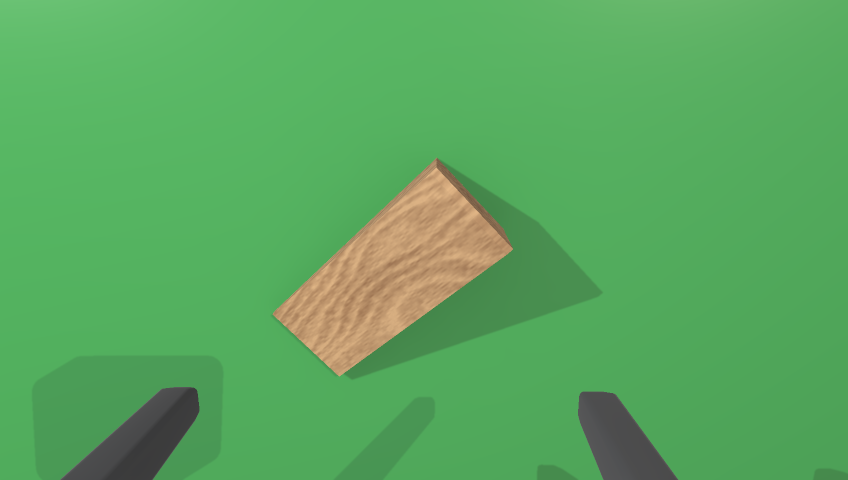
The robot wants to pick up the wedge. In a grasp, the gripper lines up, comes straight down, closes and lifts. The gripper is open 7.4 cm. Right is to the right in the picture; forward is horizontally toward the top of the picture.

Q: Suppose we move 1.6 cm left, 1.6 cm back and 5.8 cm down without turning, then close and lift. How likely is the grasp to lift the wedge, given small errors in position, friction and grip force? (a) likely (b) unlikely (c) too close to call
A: b
